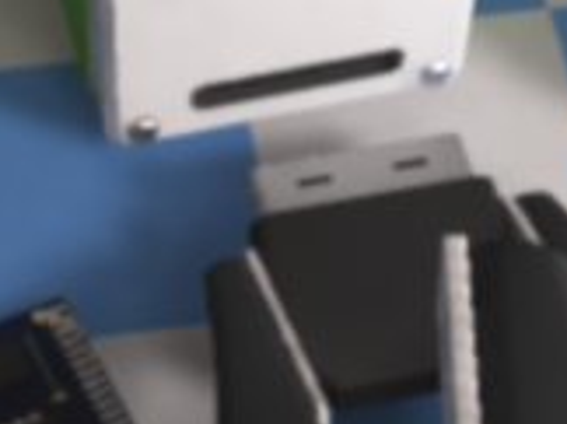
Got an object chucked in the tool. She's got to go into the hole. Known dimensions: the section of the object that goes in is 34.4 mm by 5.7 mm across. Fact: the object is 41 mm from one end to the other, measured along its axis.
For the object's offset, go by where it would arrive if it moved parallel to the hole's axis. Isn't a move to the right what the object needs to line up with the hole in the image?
No
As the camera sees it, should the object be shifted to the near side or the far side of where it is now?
the near side
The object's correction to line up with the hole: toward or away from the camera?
Toward
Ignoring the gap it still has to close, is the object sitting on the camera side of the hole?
No
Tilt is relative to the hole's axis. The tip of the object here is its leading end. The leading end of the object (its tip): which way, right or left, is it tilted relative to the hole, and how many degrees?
Right, 2°
